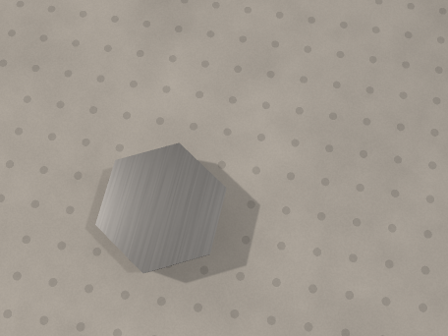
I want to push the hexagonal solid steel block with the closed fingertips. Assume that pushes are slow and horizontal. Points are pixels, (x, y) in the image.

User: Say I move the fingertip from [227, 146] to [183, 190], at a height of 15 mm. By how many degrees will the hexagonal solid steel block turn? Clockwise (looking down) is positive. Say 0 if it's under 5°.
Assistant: 0
